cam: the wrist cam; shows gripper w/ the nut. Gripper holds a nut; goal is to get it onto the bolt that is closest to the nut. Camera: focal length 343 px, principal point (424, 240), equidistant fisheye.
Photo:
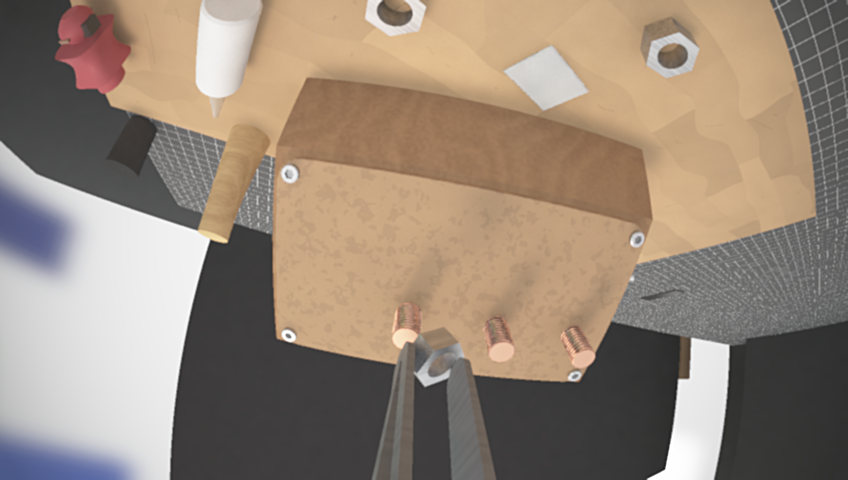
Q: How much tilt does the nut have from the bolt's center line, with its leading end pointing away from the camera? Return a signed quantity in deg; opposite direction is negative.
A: -6

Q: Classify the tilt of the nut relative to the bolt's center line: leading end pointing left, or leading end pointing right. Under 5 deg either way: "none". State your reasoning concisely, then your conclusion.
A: Leading end at (426, 348)
10 mm back along its center line: (444, 368)
If it were straight, that would be at (426, 369)
The difference has a component of 18.6 px right
At about 3.3 px/mm, that's 18.6 / 3.3 = 5.6 mm
Its rear end leans asin(5.6 / 10) = 34° that way, so its leading end points left
Final answer: Left

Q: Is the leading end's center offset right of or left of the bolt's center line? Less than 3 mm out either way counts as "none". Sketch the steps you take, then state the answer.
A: Leading end at (426, 348), bolt at (405, 339)
Gap along the axis ≈ 5.8 mm
Pushed straight on, it lands at (427, 337)
Its miss has a component of 21.2 px right
Scale that way ≈ 2.96 px/mm
Offset = 21.2 / 2.96 = 7.2 mm
Final answer: Right

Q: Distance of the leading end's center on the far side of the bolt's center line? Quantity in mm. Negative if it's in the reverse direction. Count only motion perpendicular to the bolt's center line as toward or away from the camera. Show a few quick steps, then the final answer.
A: Leading end at (426, 348), bolt at (405, 339)
Gap along the axis ≈ 5.8 mm
Pushed straight on, it lands at (427, 337)
Its miss has a component of 3.6 px towards the camera
Scale that way ≈ 2.29 px/mm
Offset = 3.6 / 2.29 = 1.6 mm
Final answer: -1.6
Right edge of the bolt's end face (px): (420, 340)
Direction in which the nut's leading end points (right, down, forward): [-0.53, -0.43, 0.73]
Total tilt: 35 deg
